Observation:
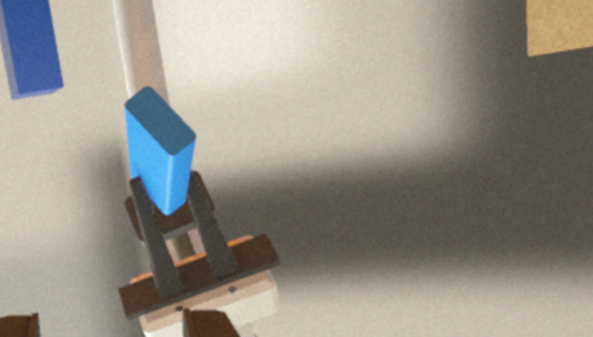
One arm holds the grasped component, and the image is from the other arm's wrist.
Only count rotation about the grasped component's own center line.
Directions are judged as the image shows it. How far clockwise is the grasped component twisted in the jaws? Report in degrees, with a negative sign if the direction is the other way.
-20

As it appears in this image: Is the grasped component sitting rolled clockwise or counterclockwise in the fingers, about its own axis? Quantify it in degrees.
counterclockwise, 20°
